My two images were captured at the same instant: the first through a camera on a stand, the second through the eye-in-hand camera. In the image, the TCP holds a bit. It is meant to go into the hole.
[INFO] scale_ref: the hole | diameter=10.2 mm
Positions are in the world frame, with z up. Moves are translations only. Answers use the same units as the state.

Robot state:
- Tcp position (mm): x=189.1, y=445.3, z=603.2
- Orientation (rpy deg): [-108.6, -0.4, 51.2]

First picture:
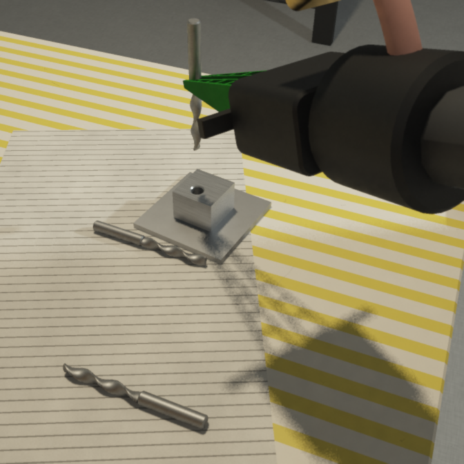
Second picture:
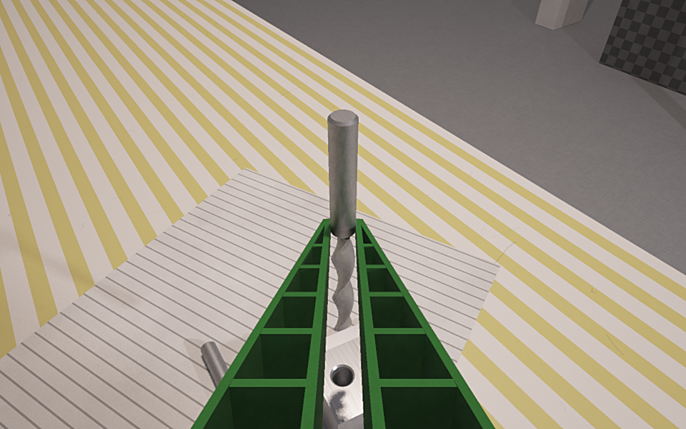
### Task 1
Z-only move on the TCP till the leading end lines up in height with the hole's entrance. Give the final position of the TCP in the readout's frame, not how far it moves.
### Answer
x=189.1, y=445.3, z=563.0

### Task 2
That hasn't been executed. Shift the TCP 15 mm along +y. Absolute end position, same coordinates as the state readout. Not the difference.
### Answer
x=189.1, y=460.3, z=603.2
